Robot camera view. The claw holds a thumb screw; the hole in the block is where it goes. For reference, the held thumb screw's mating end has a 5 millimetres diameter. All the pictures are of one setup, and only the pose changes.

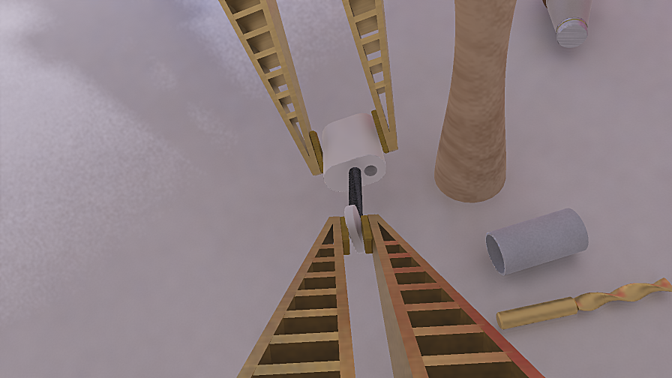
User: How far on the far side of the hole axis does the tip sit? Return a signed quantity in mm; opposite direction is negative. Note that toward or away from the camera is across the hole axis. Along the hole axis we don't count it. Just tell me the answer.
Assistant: -1.7
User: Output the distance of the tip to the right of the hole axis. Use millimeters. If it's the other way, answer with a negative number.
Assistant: -6.3

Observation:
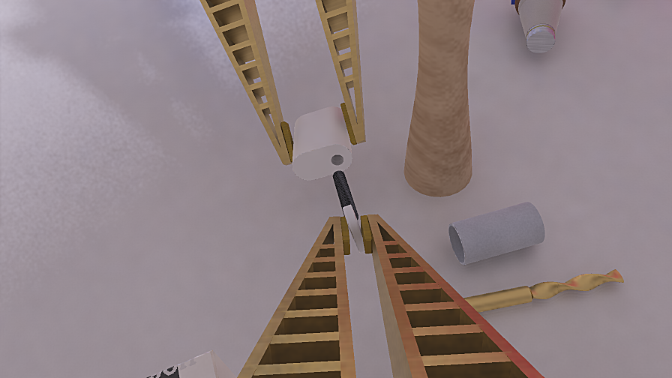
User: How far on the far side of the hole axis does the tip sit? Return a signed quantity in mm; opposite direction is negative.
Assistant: 0.0
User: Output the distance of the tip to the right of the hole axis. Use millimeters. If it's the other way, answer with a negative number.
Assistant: 0.0

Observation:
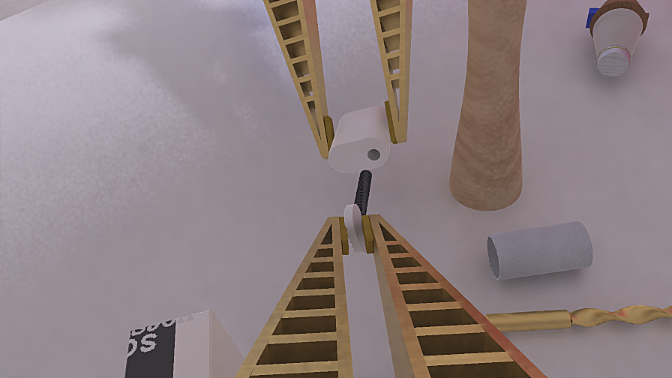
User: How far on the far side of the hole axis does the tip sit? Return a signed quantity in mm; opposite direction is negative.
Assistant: 3.9
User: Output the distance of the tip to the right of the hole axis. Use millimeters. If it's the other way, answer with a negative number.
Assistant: -1.8

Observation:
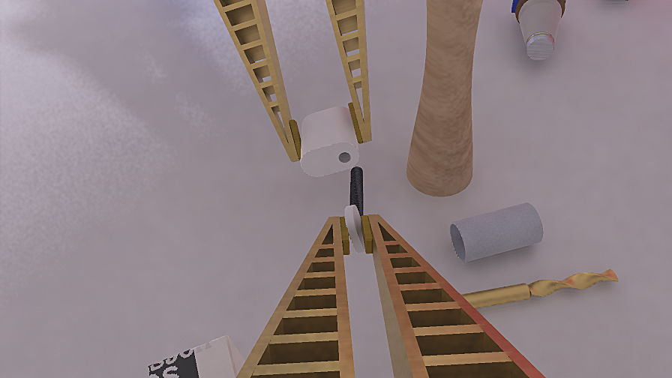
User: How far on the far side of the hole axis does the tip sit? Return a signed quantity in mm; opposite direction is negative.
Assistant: -3.6
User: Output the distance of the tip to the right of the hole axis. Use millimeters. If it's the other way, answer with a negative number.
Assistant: 4.3
